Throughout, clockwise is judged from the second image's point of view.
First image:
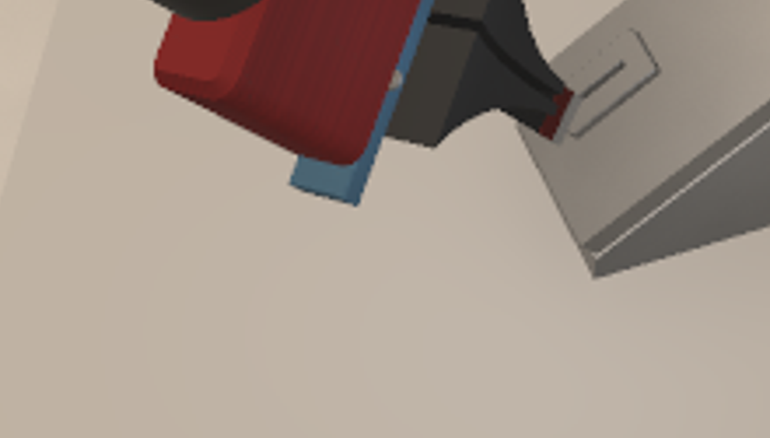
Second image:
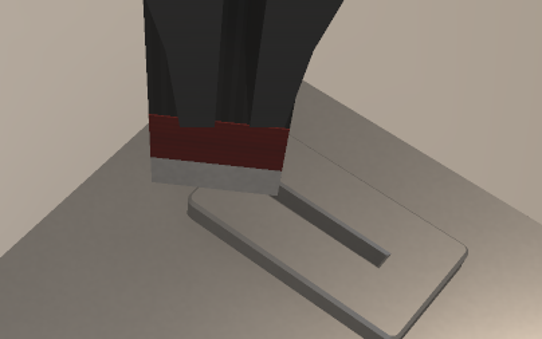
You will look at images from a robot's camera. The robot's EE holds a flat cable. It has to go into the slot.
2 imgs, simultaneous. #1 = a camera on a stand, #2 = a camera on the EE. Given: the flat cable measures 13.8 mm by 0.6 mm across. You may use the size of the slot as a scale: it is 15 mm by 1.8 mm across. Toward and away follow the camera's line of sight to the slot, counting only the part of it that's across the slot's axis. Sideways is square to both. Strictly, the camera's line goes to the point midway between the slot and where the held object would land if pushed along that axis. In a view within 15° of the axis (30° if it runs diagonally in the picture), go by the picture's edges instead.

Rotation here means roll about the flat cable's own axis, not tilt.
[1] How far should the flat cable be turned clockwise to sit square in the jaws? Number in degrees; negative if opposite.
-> -8

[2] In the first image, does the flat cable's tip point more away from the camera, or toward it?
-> away

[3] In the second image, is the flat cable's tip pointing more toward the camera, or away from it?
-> away
